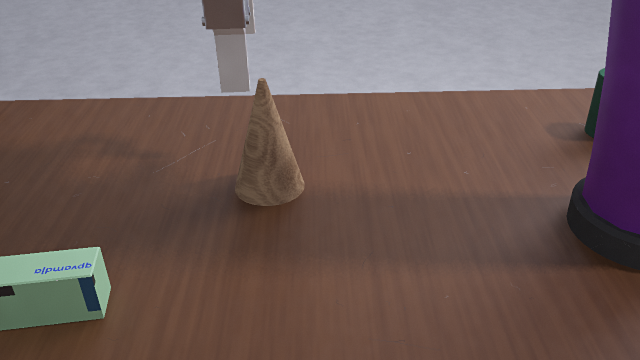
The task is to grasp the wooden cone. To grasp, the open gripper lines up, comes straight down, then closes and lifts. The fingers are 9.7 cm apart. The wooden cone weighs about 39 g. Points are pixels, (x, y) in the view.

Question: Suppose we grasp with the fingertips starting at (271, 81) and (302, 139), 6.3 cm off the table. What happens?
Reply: It slips out as the fingers close.
